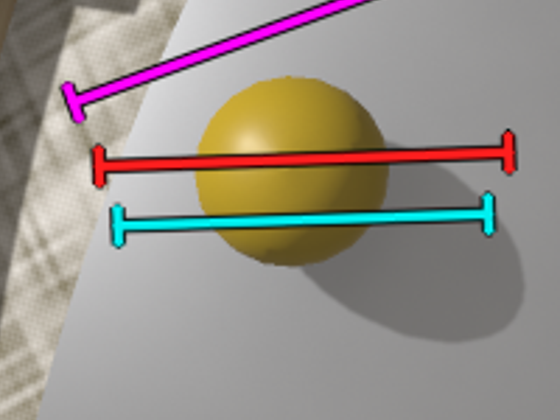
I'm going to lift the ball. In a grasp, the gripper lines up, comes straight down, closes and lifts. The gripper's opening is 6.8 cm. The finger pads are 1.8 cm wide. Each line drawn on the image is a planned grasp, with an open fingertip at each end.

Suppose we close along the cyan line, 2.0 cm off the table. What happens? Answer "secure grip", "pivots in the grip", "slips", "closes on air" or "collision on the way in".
secure grip
